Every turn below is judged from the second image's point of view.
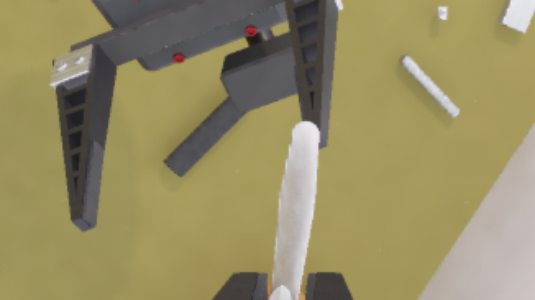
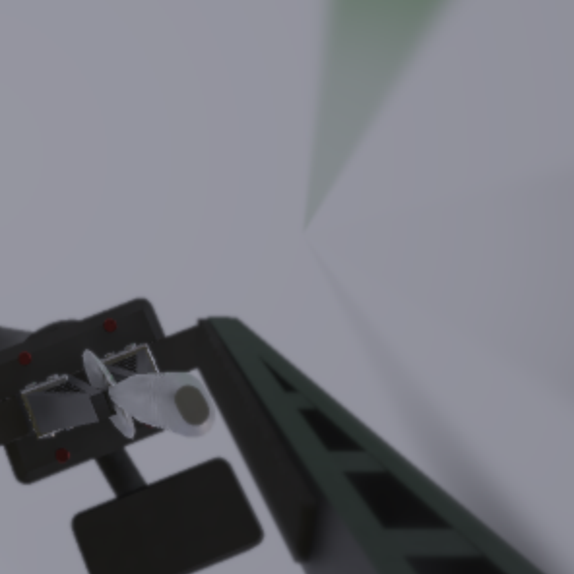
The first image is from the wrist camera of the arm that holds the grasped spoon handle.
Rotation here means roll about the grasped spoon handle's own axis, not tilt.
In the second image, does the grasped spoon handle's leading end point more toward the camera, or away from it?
Toward
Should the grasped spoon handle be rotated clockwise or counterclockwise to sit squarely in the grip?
Clockwise
